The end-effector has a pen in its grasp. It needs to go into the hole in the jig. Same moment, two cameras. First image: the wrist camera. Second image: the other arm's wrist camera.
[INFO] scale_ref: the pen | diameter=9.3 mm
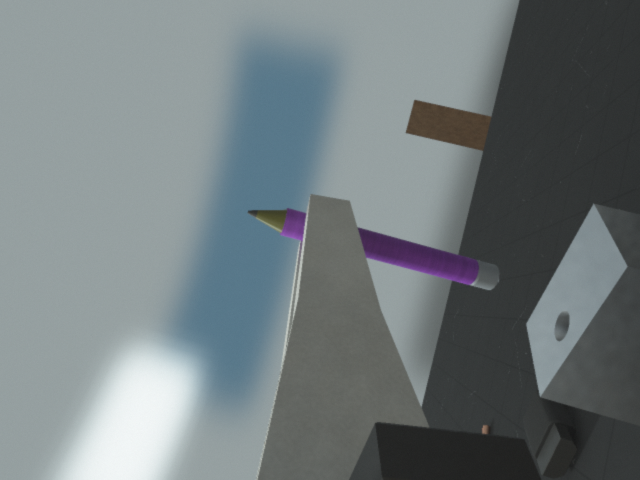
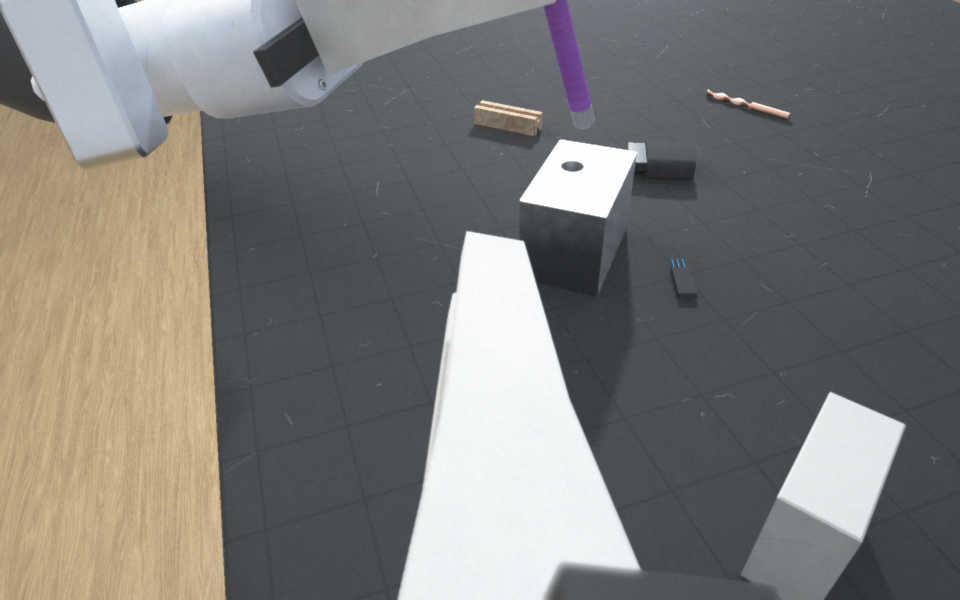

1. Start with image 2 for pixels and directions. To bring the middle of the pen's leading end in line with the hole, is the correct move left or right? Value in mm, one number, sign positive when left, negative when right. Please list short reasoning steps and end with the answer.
Leading end at [584, 124], hole at [572, 166]
Gap along the axis ≈ 26.1 mm
Pushed straight in, it lands at [580, 176]
Its miss has a component of 9.1 px right
Scale that way ≈ 2.17 px/mm
Offset = 9.1 / 2.17 = 4.2 mm
=> 4.2
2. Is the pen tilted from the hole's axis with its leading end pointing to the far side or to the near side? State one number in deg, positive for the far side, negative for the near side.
6
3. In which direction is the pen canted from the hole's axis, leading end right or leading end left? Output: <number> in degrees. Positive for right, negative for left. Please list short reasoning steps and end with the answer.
Leading end at [584, 124]
50 mm back along its center line: [557, 12]
If it were straight, that would be at [594, 2]
The difference has a component of 35.9 px left
At about 2.63 px/mm, that's 35.9 / 2.63 = 13.7 mm
Its tail end leans asin(13.7 / 50) = 16° that way, so its leading end points right
=> 16
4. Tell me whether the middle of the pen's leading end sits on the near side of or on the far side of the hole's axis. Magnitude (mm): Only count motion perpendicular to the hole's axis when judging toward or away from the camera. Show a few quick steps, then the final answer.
Image 2: leading end at [584, 124], hole at [572, 166]
Image 1: leading end at [493, 278], hole at [561, 325]
Let g be the gap along the axis, d the offset away from image 2's camera, and s the offset to the right in image 2
s ≈ 4.2 mm
In image 2 it looks 18.1 mm out along the axis: 0.87 g + 0.49 d = 18.1
In image 1 it looks -10.1 mm across the axis (down is positive): 0.92 d - 0.39 s = -10.1
Solving: g = 26.0 mm, d = -9.2 mm
=> Near side, 9.2 mm
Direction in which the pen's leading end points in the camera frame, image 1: [0.95, 0.25, 0.18]
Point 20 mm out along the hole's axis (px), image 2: [575, 126]
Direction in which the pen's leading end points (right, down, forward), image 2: [0.31, 0.67, 0.67]
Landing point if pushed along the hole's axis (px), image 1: [568, 297]
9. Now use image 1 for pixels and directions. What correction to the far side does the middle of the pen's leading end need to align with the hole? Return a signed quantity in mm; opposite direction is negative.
-0.5
